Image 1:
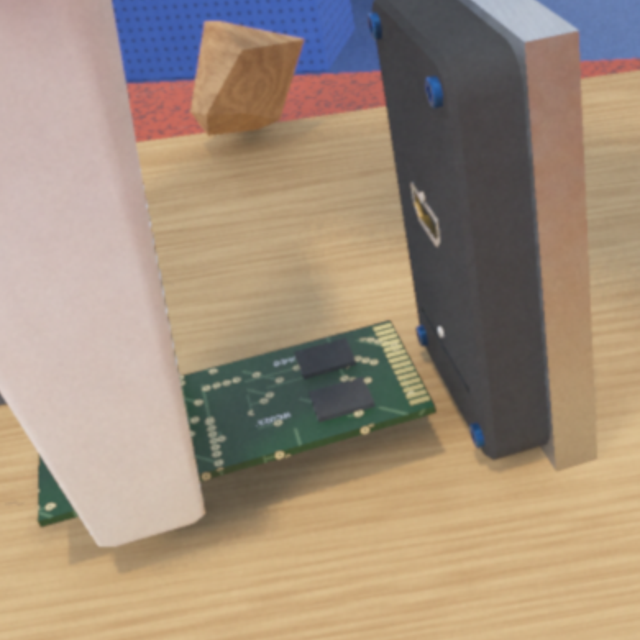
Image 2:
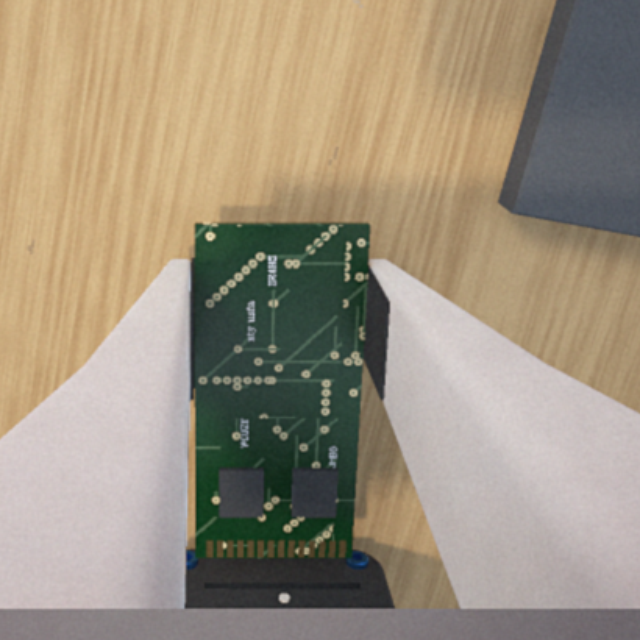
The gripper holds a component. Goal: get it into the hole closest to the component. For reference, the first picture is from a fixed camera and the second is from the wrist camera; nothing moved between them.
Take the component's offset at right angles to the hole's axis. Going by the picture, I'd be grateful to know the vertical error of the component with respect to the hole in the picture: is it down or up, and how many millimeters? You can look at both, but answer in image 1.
Down, 1.1 mm

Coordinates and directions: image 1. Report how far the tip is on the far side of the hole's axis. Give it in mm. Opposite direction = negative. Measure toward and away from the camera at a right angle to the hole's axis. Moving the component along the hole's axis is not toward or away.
-1.7

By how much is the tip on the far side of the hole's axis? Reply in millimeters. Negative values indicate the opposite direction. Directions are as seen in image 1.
-1.7

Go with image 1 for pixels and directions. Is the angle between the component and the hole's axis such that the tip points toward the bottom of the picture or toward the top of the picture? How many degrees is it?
0 degrees
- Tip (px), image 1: (412, 363)
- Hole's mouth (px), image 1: (444, 348)
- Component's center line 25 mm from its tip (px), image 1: (282, 399)
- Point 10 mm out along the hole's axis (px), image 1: (394, 362)
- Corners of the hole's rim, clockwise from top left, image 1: (420, 304), (469, 389), (470, 397), (421, 312)
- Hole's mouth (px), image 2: (282, 585)
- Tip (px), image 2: (273, 555)
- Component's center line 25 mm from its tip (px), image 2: (276, 443)
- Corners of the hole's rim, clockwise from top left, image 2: (204, 581), (360, 582), (361, 589), (204, 588)
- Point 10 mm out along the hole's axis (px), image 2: (284, 542)
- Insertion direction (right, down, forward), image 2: [0.00, 0.96, 0.27]
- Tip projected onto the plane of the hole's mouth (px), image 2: (272, 585)
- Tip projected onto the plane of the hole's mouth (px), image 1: (447, 353)
